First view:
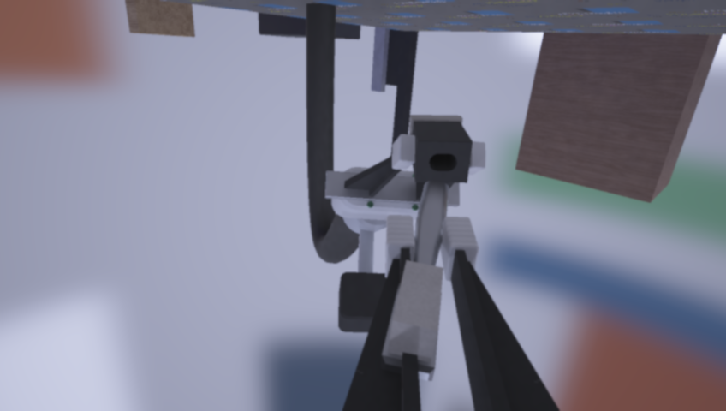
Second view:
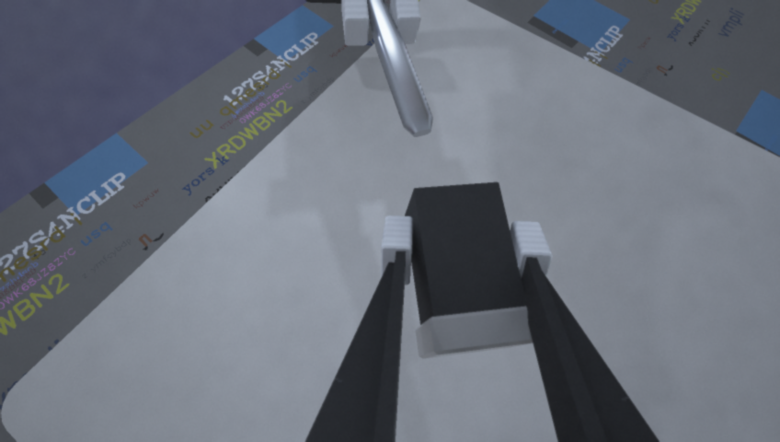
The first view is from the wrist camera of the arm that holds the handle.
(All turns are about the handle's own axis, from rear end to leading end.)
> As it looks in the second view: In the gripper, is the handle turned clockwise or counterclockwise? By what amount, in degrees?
4° counterclockwise
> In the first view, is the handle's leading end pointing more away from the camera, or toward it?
away
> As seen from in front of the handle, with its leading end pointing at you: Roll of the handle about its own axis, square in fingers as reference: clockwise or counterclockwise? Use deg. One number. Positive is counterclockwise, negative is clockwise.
4
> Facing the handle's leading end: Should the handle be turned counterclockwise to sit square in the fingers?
no
